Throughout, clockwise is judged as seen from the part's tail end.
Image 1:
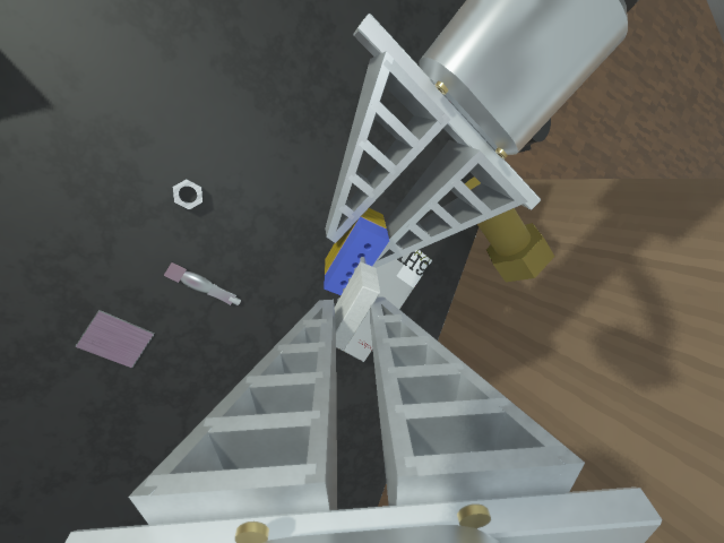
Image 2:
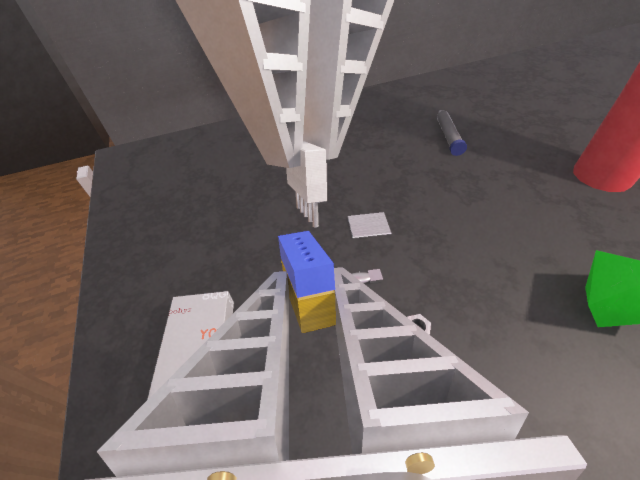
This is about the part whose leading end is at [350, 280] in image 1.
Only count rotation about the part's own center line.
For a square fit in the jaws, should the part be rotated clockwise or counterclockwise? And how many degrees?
counterclockwise, 28.1 deg

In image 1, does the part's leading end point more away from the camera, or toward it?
away
